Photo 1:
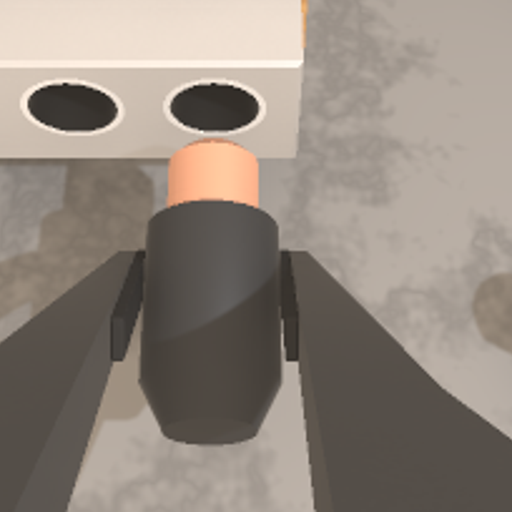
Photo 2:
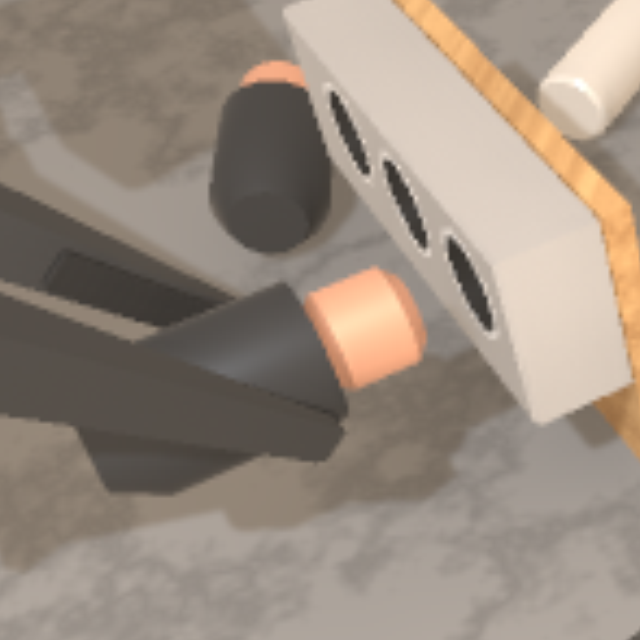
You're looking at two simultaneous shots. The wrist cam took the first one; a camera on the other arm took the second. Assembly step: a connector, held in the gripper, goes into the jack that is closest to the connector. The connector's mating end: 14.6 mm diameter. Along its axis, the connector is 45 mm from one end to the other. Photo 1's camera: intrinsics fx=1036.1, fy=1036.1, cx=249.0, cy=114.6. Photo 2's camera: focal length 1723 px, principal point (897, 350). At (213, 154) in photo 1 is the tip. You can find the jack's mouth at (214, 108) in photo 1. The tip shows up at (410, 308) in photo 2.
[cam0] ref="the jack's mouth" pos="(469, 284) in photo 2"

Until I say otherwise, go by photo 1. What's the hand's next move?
It's lined up and straight, so push it straight in.
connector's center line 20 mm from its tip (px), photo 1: (212, 266)
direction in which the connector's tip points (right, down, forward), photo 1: [-0.01, -0.84, 0.54]
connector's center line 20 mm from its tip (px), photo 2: (273, 367)
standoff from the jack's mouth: 9 mm
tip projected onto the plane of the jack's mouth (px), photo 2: (469, 283)
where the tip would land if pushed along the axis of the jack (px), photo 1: (214, 108)
